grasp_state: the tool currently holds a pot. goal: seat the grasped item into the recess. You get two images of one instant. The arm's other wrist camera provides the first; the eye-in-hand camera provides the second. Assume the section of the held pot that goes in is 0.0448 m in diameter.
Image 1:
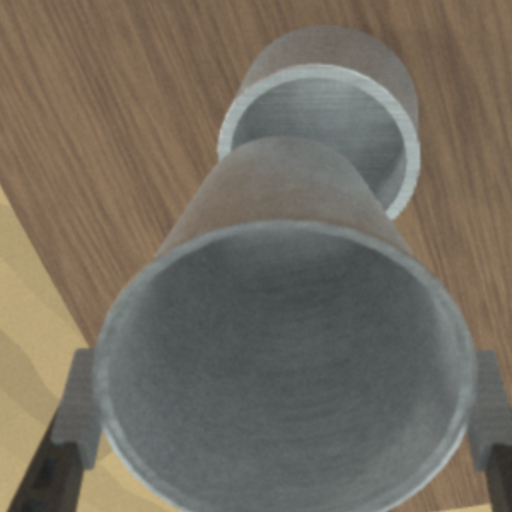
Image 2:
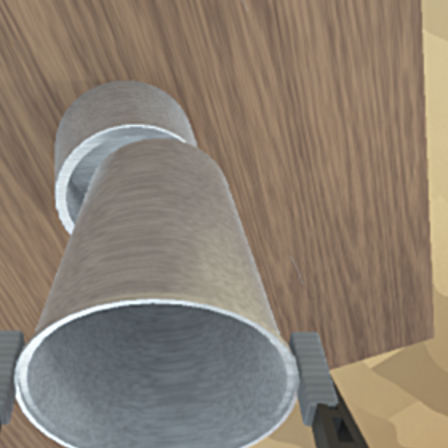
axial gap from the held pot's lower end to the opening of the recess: 16.5 mm
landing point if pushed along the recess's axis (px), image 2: (152, 173)
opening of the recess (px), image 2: (133, 198)
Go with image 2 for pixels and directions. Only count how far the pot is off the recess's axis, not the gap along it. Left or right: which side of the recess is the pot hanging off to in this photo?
right
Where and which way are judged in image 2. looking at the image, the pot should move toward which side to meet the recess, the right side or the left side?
the left side
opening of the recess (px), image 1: (317, 160)
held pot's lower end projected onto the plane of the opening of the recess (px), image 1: (291, 189)
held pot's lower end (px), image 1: (284, 219)
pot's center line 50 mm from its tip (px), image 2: (157, 315)
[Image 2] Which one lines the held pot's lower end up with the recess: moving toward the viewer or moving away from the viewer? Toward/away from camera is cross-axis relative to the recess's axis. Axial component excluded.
away
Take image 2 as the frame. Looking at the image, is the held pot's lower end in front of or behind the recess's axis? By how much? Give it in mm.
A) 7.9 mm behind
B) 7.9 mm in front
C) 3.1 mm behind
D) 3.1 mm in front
B
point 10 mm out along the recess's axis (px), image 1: (314, 177)
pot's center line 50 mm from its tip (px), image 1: (284, 320)
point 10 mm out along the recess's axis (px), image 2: (135, 214)
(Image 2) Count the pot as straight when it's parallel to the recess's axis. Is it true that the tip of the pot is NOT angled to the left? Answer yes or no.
yes
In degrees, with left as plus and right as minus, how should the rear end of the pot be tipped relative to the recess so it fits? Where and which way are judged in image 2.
-8.0°
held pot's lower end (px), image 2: (158, 199)
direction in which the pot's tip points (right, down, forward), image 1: [0.00, -0.53, 0.85]
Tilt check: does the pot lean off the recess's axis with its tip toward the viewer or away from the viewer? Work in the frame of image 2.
toward
